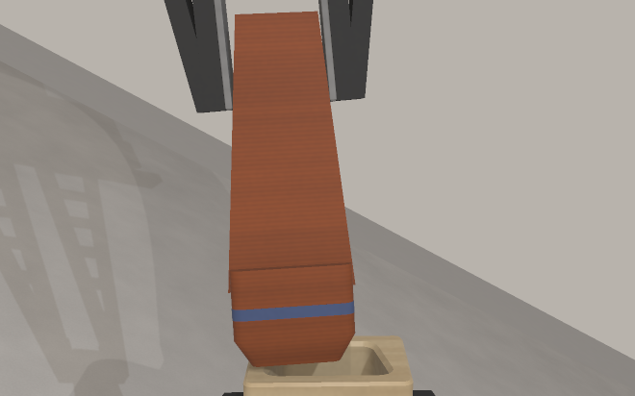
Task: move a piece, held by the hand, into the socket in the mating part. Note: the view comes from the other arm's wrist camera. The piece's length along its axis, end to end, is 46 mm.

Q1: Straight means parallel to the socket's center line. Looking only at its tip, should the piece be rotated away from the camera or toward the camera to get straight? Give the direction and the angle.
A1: Away from the camera, 6°

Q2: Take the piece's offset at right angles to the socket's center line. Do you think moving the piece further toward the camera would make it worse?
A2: Yes

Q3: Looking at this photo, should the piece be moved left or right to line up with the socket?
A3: It should be moved right.

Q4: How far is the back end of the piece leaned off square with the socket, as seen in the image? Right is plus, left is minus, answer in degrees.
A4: -3°

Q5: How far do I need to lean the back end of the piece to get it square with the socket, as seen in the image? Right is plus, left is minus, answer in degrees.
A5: 3°

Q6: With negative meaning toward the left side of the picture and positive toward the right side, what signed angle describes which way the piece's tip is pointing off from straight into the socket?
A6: +3°
